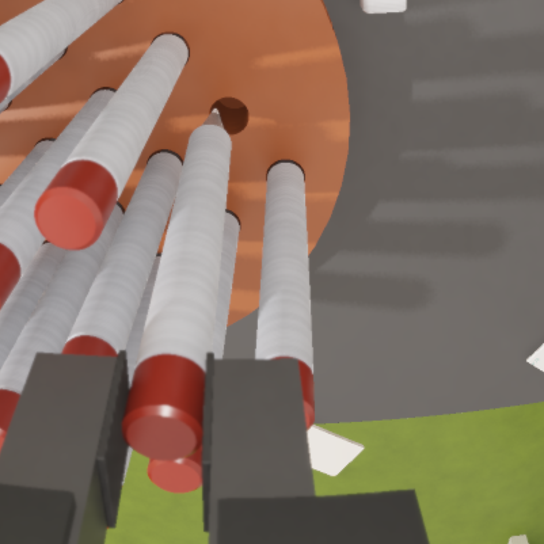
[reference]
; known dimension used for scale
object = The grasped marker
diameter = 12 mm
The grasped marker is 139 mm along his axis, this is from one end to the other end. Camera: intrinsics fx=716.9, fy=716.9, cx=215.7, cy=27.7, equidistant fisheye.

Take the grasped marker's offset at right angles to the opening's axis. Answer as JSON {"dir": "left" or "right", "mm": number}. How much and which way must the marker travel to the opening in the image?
{"dir": "right", "mm": 4.6}
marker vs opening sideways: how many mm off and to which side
4.6 mm, left
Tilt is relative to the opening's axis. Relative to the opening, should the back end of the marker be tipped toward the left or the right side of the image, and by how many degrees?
Toward the left side, 2 degrees
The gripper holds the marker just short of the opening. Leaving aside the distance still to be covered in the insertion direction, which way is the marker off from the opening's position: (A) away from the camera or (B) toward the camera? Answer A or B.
B
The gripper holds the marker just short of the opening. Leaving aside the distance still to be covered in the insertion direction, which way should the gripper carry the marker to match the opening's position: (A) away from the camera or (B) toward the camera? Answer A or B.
A
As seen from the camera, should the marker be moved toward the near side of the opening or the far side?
far
